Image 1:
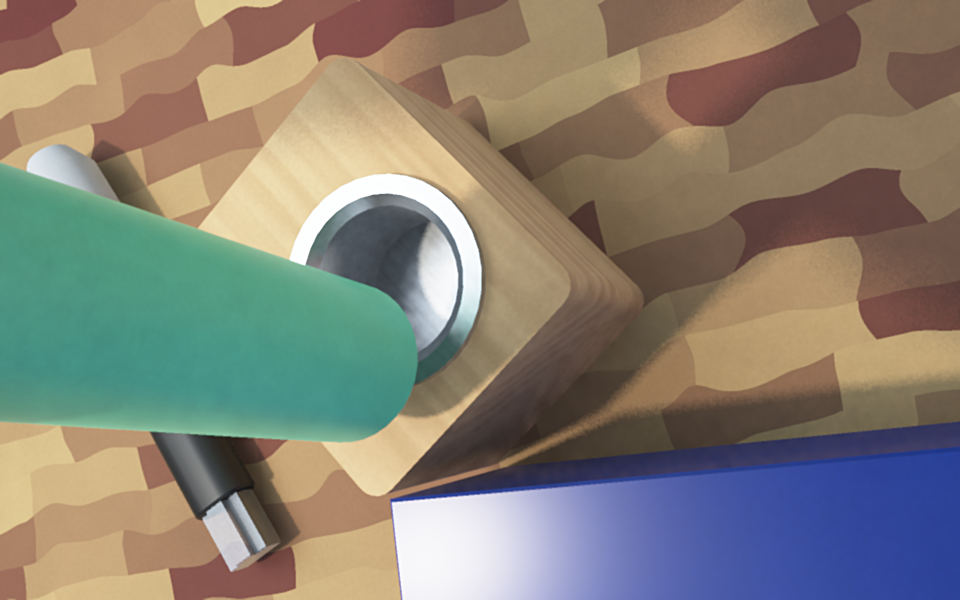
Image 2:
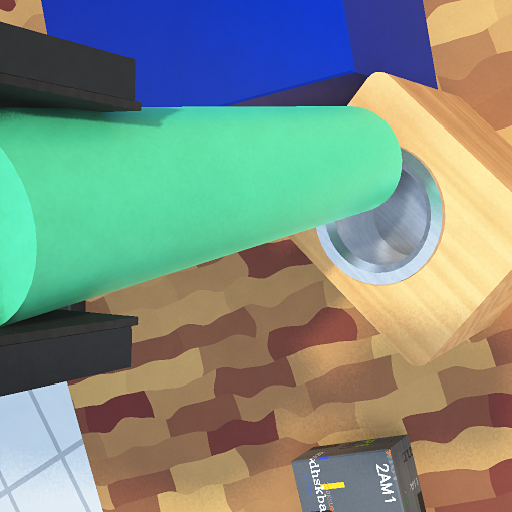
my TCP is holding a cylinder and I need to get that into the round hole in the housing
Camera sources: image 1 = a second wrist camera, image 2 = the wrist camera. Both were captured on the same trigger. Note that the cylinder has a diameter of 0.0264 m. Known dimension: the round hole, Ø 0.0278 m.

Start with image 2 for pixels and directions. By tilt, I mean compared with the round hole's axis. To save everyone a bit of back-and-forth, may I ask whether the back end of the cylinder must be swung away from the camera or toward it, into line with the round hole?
Away
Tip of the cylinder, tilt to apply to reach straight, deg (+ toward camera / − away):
2°
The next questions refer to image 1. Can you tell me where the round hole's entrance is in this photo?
(380, 282)
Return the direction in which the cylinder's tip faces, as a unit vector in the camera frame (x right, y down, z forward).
[0.40, 0.15, 0.90]
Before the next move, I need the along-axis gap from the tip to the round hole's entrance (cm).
1.15 cm
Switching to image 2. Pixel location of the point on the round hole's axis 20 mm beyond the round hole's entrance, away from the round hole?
(337, 217)
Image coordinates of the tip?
(353, 159)
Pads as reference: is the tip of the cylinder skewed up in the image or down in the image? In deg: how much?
up, 9°
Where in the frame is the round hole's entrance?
(376, 214)
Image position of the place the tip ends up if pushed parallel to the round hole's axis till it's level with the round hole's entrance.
(374, 161)
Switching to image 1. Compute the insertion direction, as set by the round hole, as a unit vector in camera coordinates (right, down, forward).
[0.37, 0.05, 0.93]
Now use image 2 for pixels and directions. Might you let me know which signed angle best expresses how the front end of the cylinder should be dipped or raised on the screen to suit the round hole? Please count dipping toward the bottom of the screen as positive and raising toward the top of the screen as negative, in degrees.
+6°
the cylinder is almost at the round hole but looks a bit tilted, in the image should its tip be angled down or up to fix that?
its tip should be angled down.
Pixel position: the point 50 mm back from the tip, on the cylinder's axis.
(228, 179)
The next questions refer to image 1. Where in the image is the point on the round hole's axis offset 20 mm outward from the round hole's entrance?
(323, 274)
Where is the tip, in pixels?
(346, 362)
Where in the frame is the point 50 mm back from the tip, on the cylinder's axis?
(137, 321)
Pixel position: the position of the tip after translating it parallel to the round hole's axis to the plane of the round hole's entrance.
(378, 362)
